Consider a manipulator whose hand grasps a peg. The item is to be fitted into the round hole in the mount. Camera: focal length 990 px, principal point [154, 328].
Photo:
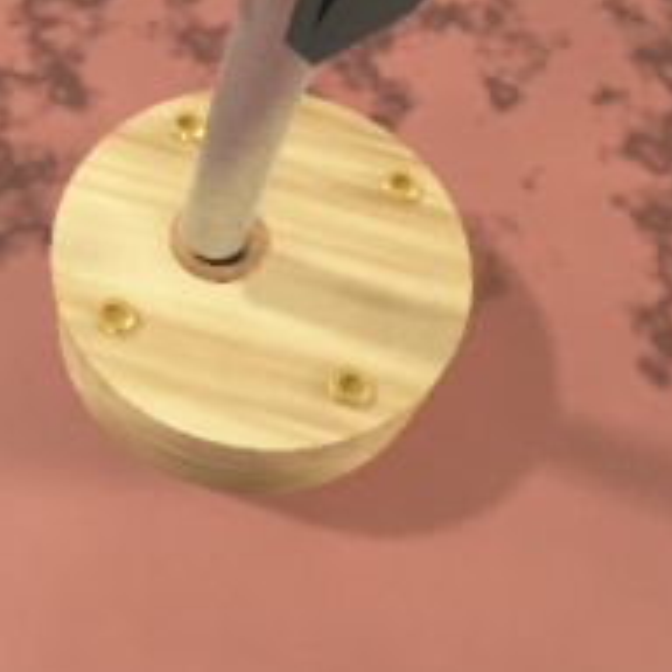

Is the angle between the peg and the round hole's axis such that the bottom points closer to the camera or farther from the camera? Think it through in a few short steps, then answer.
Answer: Bottom at [213, 227]
50 mm back along its center line: [279, 28]
If it were straight, that would be at [249, 2]
The difference has a component of 18.9 px closer to the camera
At about 6.12 px/mm, that's 18.9 / 6.12 = 3.1 mm
Its top leans asin(3.1 / 50) = 4° that way, so its bottom points farther from the camera
Answer: farther
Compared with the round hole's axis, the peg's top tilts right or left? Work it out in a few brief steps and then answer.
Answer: Bottom at [213, 227]
50 mm back along its center line: [279, 28]
If it were straight, that would be at [249, 2]
The difference has a component of 33.5 px right
At about 8.28 px/mm, that's 33.5 / 8.28 = 4.0 mm
Its top leans asin(4.0 / 50) = 5° that way, so its bottom points left
Answer: right
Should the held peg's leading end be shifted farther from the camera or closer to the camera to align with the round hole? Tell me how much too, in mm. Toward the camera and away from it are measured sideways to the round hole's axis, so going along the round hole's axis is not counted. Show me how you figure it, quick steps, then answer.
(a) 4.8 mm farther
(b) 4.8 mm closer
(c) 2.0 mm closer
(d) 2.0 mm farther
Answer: Bottom at [213, 227], round hole at [219, 236]
Gap along the axis ≈ 9.6 mm
Pushed straight in, it lands at [208, 257]
Its miss has a component of 23.1 px closer to the camera
Scale that way ≈ 4.81 px/mm
Offset = 23.1 / 4.81 = 4.8 mm
Answer: a
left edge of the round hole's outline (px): [186, 230]
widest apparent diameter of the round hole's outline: 67 px
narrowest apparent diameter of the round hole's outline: 56 px
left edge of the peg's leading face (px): [179, 220]
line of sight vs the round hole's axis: 33°
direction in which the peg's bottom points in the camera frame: [-0.10, 0.39, 0.92]
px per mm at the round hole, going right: 5.6
